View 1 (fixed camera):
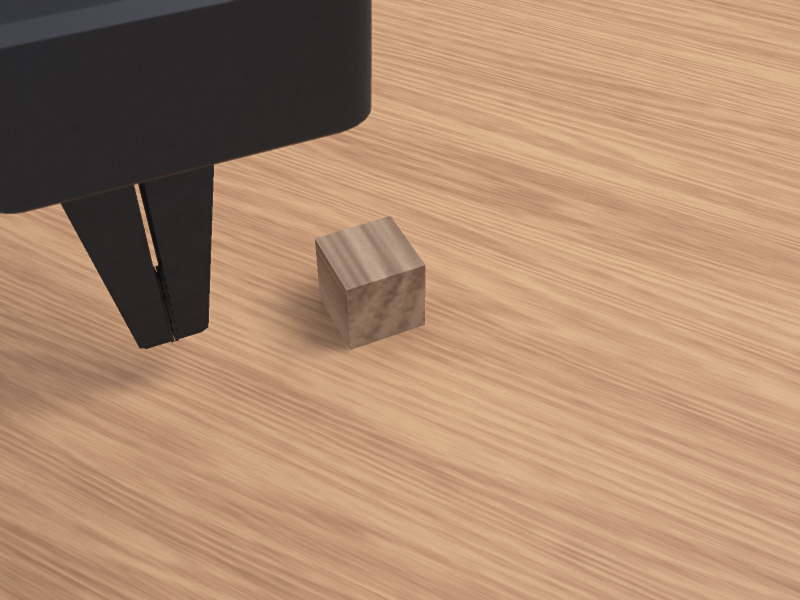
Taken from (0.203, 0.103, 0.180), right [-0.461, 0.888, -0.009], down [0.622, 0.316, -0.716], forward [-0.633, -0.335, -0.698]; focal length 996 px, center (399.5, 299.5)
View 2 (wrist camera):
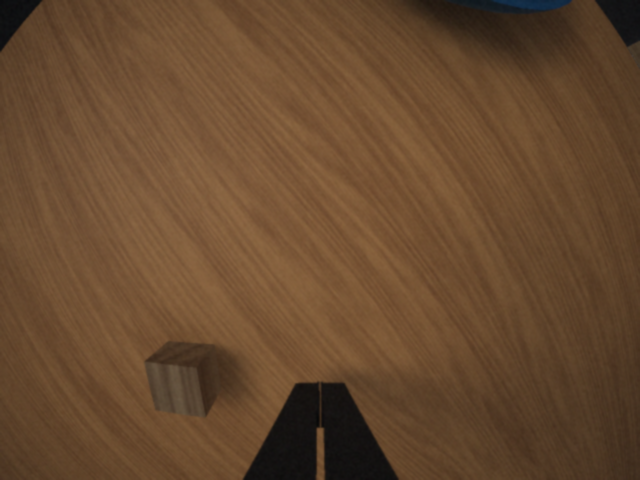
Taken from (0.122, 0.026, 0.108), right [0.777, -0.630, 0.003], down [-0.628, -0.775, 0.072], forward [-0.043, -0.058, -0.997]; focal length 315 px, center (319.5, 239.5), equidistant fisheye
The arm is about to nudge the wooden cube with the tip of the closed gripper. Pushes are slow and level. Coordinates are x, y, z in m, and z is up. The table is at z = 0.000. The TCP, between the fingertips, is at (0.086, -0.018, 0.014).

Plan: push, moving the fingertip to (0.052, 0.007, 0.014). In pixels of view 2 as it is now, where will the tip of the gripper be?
(198, 384)

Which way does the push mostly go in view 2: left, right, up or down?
left

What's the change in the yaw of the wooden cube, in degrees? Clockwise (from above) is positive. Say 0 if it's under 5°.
0
